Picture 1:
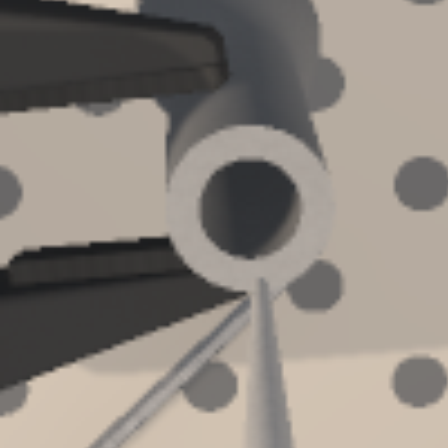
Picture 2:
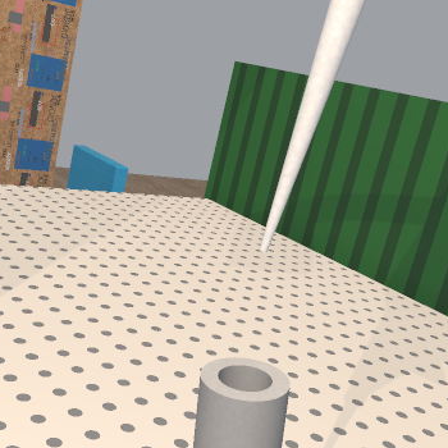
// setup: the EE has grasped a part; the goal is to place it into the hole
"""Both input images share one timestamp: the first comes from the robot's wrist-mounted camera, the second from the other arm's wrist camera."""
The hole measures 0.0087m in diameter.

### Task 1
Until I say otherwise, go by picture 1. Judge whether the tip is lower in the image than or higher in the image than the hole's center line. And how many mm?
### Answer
Lower, 0.5 mm
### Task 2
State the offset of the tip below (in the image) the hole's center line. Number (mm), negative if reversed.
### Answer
0.5
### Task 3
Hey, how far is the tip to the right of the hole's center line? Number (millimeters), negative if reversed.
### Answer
0.1
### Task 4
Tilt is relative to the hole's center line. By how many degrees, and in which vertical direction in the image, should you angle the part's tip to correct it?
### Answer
11° down
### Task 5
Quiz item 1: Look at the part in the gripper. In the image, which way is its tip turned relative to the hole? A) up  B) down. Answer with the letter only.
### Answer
A
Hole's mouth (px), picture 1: [250, 208]
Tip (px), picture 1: [260, 285]
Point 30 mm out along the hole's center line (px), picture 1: [264, 312]
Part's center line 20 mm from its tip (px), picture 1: [267, 426]
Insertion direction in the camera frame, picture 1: [0.01, -0.12, 0.99]
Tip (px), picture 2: [263, 250]
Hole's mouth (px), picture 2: [245, 377]
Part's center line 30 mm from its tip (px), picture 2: [330, 53]
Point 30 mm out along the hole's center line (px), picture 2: [266, 194]
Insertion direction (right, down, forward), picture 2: [-0.09, 0.97, 0.24]
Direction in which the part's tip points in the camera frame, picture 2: [-0.28, 0.92, 0.28]
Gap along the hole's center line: 21.4 mm
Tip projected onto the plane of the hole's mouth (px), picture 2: [248, 378]
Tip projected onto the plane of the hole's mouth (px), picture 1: [251, 214]
